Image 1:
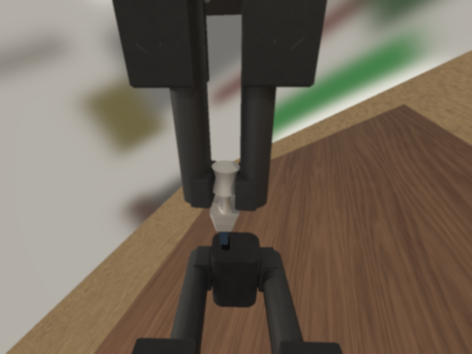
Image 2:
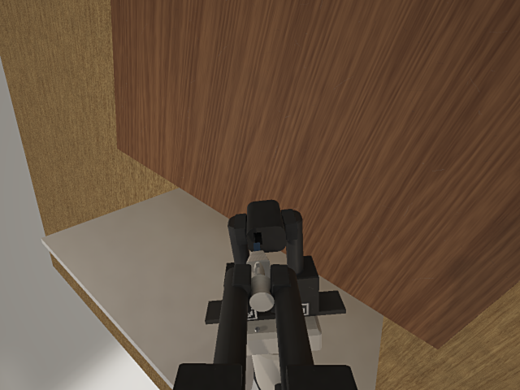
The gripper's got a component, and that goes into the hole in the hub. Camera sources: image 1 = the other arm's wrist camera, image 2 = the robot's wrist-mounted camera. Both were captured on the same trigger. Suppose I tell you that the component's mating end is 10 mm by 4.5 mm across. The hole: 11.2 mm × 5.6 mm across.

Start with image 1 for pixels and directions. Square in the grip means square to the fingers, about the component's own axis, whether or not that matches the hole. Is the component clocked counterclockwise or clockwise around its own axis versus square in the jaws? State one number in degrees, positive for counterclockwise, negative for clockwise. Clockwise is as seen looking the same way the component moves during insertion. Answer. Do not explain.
8
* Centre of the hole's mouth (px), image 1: (225, 242)
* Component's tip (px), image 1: (223, 238)
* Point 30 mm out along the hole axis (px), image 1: (225, 201)
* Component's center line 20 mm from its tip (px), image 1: (224, 209)
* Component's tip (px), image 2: (257, 248)
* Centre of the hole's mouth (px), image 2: (258, 238)
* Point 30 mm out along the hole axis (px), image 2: (259, 268)
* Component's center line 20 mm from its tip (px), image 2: (259, 268)
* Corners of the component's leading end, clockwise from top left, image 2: (253, 243), (259, 242), (261, 252), (255, 253)
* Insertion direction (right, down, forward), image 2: [-0.01, -0.44, 0.90]
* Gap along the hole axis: 6.6 mm
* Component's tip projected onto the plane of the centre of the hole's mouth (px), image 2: (257, 242)
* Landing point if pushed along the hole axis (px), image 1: (223, 246)

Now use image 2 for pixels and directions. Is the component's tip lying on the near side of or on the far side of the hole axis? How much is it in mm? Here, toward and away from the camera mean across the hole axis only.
Far side, 3.2 mm
